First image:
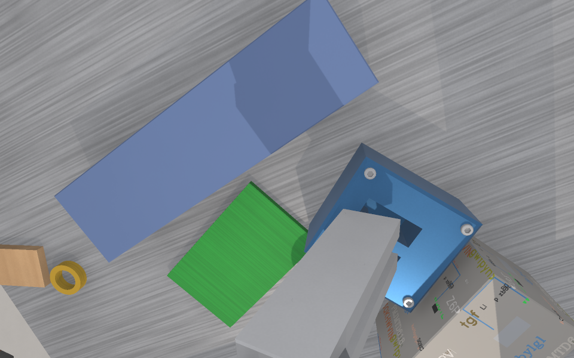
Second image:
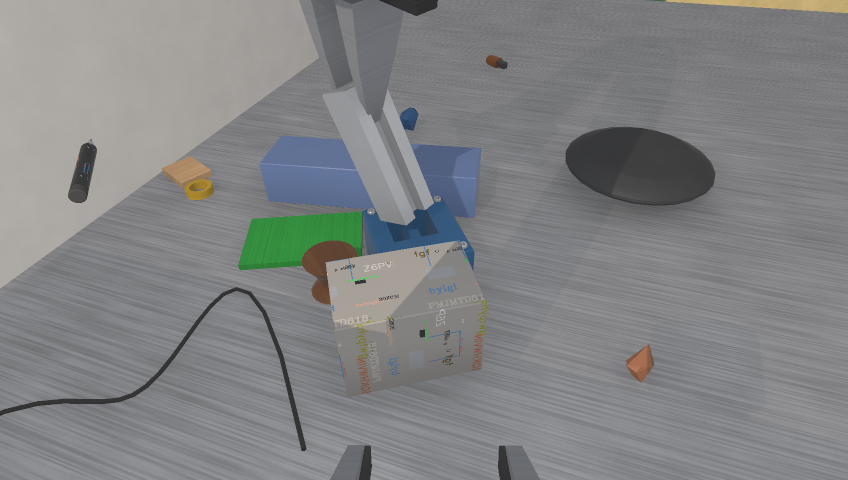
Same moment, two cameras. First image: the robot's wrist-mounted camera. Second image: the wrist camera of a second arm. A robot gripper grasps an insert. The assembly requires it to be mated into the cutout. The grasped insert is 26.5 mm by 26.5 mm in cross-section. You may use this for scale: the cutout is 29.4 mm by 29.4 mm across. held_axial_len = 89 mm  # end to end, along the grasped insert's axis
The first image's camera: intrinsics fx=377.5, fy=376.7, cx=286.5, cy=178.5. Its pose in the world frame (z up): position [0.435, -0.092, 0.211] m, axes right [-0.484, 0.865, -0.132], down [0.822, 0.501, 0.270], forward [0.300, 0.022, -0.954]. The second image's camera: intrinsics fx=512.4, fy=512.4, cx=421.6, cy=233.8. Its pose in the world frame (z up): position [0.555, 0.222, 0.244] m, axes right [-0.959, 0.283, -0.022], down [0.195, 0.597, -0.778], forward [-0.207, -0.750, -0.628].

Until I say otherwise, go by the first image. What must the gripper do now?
Swing the insert's tail end 21.6° right, pivoting on its tip. Twist it 29.7° clockwise, as seen from its tail end. Shift the insert 3.9 mm right and 3.1 mm to the far side. Then push it straight in.
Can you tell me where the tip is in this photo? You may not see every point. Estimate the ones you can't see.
(370, 238)
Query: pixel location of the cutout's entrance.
(378, 237)
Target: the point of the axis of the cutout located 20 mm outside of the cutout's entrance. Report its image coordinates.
(383, 256)
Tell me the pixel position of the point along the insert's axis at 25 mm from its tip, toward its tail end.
(352, 267)
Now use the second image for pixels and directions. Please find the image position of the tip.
(407, 212)
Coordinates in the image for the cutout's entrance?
(410, 224)
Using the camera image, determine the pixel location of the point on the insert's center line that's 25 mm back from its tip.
(393, 179)
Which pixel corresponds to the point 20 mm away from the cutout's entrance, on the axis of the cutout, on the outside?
(409, 199)
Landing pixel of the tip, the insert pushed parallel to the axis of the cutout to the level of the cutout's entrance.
(407, 219)
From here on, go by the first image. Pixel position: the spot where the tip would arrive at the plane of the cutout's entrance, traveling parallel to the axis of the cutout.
(369, 233)
